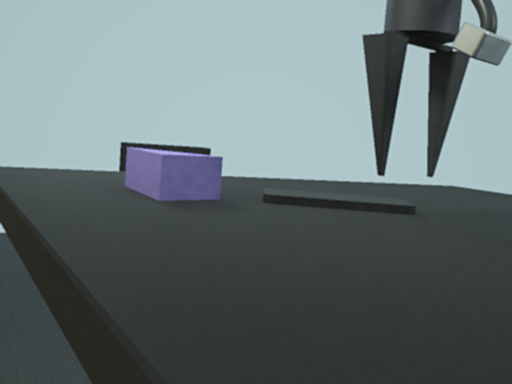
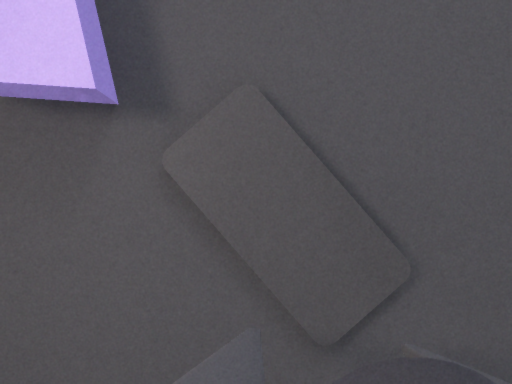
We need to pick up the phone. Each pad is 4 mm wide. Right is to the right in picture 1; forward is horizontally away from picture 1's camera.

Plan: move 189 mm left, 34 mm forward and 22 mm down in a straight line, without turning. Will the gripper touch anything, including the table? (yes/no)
yes
